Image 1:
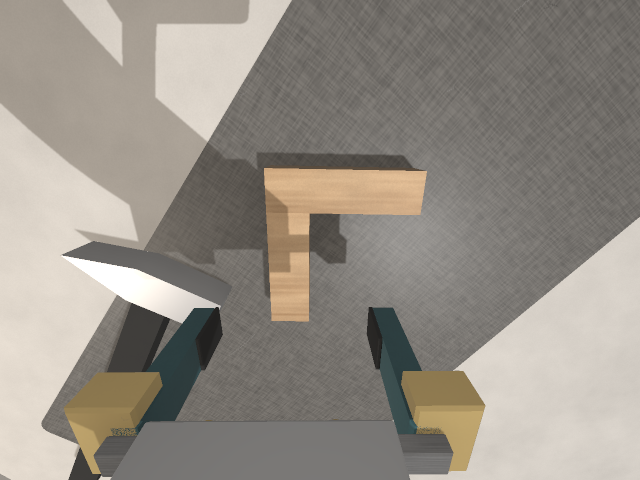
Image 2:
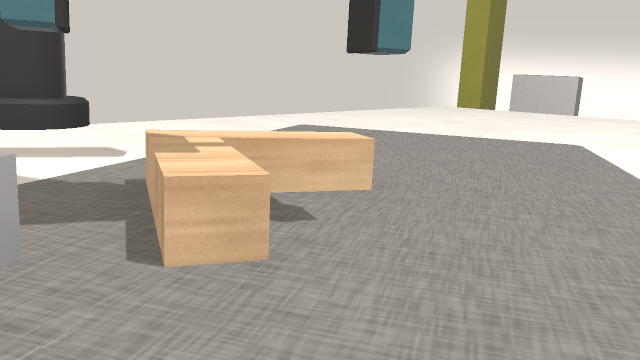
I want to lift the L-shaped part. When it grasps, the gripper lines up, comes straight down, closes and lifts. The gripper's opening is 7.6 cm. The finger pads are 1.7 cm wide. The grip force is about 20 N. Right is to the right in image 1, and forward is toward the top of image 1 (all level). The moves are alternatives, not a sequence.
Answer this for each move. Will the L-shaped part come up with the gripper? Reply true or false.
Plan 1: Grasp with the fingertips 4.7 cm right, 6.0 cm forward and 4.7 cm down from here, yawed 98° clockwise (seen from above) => true
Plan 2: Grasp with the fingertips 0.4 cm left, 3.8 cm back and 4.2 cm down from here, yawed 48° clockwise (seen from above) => false
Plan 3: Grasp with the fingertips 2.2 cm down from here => false
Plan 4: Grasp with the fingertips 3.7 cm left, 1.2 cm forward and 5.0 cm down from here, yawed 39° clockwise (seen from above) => false
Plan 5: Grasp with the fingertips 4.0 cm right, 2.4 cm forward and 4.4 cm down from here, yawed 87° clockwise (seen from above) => false
